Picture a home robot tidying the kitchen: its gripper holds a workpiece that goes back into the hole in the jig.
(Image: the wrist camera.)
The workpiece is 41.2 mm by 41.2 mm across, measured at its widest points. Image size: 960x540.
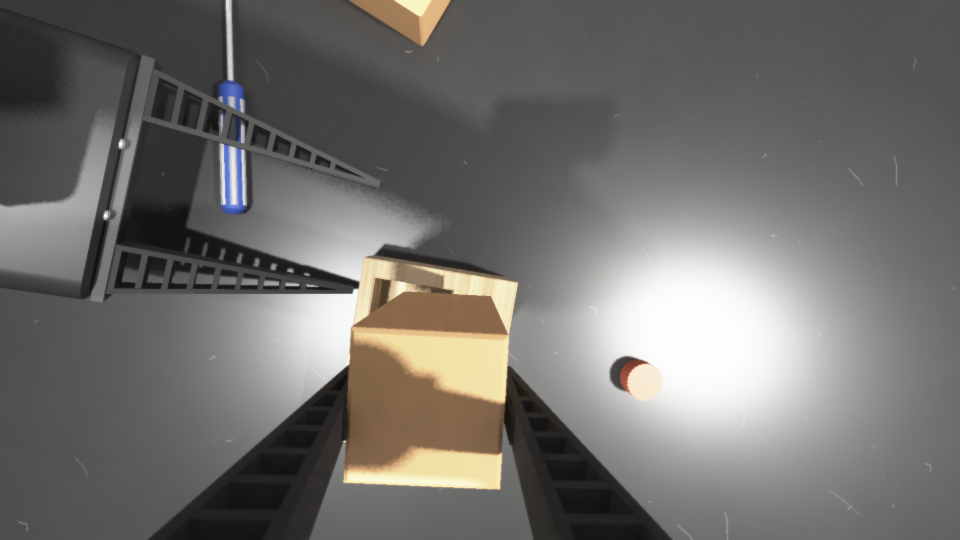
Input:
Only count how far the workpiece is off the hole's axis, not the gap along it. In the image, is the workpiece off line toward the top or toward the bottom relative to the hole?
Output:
Toward the bottom
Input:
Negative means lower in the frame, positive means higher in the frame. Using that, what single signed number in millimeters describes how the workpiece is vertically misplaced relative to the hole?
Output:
-2.1 mm
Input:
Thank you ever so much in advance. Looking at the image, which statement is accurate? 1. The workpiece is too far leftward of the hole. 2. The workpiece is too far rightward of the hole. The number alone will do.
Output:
2
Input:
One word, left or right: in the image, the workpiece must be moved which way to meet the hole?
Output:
left
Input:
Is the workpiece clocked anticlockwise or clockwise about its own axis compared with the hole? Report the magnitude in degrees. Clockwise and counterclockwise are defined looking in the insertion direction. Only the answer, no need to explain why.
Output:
Anticlockwise, 6°
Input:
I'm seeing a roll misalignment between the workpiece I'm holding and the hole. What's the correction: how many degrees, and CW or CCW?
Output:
6° CW
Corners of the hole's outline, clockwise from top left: (375, 277), (452, 290), (439, 366), (362, 354)
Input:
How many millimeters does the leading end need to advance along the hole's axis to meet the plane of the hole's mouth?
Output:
Hard to tell when looking along the axis: probably 9 to 38 mm. A side view would settle it.
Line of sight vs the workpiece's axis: 10°
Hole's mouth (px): (407, 322)
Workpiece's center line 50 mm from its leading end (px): (439, 359)
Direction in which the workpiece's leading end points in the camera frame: [-0.02, -0.04, 1.00]
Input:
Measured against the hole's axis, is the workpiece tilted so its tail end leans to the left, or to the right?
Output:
Left
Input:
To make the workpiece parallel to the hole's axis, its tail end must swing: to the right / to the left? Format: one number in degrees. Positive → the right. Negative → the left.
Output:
3
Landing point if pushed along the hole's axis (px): (444, 325)
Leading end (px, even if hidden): (445, 336)
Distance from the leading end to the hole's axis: 19.8 mm
